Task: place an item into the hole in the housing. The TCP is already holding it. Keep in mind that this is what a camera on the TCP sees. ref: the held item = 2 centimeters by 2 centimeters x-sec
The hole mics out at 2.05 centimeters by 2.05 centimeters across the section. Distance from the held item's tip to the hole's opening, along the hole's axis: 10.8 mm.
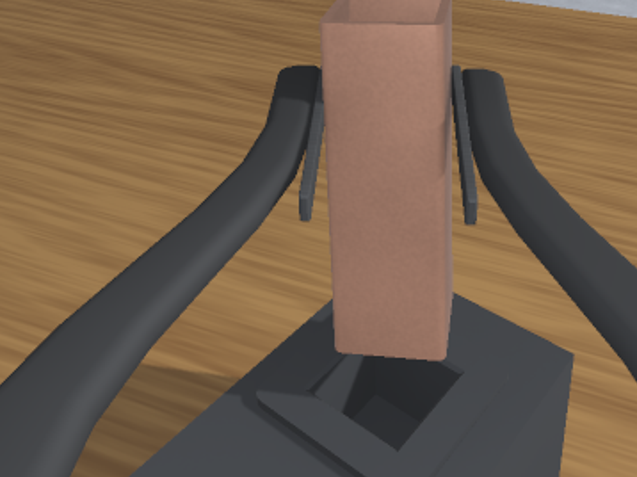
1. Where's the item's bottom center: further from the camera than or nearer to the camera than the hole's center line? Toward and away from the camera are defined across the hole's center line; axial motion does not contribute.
Further
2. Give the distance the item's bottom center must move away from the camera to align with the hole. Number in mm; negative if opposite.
-3.7
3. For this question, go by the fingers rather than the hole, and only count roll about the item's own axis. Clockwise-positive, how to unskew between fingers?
-8°
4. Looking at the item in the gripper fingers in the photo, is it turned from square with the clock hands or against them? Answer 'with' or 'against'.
with
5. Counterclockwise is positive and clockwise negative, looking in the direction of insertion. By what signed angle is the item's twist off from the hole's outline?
+29°
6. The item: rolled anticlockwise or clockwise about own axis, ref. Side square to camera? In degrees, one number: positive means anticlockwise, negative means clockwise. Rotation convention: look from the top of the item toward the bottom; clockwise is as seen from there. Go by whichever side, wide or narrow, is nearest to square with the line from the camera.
-9
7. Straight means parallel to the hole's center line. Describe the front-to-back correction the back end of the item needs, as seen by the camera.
Leaning toward the camera
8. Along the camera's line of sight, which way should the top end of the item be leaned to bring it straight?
Toward the camera
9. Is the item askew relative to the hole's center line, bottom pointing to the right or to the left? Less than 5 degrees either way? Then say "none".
none
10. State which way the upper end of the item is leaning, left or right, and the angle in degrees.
Left, 2 degrees
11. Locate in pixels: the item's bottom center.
[396, 321]
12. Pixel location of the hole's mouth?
[384, 379]
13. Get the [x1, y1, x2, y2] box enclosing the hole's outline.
[308, 322, 459, 447]
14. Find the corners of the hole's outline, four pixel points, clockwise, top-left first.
[308, 387], [375, 322], [459, 371], [396, 447]
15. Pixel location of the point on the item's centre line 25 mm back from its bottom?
[393, 201]
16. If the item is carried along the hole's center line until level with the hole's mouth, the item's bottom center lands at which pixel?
[396, 364]
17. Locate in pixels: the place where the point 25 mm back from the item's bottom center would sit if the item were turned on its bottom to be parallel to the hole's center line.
[397, 211]
